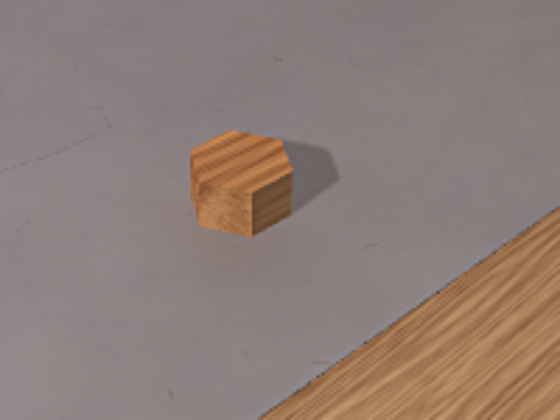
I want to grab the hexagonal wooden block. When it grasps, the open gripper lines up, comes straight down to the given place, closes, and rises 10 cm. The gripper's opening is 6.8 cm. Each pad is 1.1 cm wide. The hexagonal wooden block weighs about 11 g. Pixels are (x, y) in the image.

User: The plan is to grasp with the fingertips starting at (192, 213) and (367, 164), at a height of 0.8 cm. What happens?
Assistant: It's held firmly, and lifts cleanly.
